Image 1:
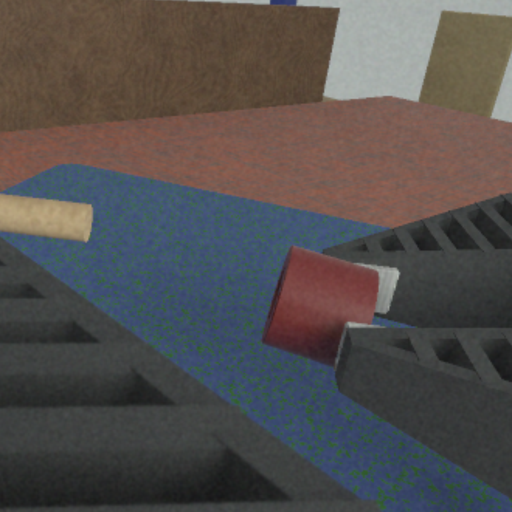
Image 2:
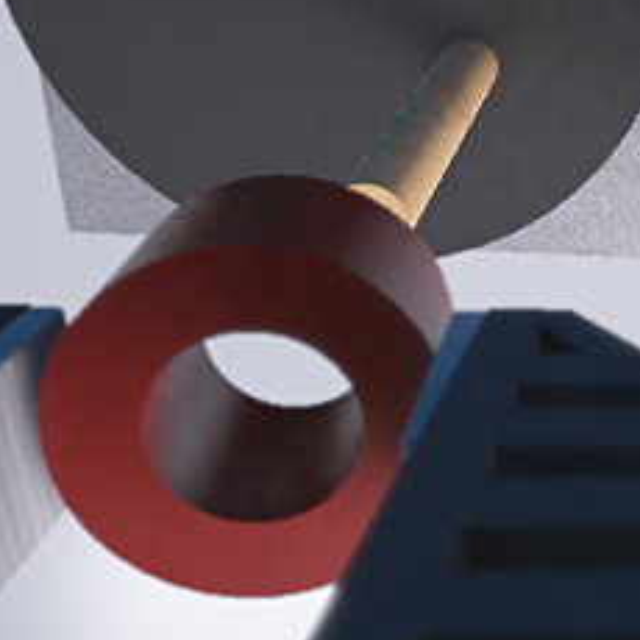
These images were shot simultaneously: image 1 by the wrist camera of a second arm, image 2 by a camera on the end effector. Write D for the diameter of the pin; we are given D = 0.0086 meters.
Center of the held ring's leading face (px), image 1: (276, 293)
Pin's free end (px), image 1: (88, 223)
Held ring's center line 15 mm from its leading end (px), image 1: (345, 315)
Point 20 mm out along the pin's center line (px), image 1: (175, 233)
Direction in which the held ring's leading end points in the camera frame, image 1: [-0.94, -0.29, 0.20]
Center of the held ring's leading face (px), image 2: (293, 327)
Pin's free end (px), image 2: (368, 222)
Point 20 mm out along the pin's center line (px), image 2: (316, 302)
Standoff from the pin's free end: 43.2 mm
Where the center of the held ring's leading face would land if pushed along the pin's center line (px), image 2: (414, 143)
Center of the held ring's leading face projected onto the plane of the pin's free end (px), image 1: (81, 269)
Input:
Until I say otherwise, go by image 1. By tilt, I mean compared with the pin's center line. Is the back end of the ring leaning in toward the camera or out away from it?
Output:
toward
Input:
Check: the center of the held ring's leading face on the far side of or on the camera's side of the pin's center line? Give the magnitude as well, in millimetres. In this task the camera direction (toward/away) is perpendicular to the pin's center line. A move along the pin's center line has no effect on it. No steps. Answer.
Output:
Camera's side, 0.7 mm
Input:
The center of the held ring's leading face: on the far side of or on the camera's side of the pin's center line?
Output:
Camera's side
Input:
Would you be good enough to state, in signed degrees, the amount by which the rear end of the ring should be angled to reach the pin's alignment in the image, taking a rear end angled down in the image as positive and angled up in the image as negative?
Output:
-10°
